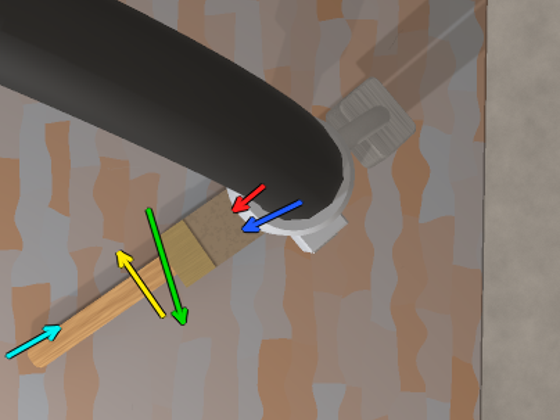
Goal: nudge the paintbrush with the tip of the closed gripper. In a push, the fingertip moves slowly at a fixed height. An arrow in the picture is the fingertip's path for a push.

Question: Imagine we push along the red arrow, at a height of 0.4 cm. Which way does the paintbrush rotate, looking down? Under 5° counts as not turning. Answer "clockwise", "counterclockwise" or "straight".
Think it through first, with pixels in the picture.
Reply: The push goes from (262, 186) to (234, 209).
In the picture, it goes mostly left.
The center of mass is at (162, 269).
The push's line passes through the center of mass.
Pushing left, through the center of mass, slides it with almost no turn.
Answer: straight
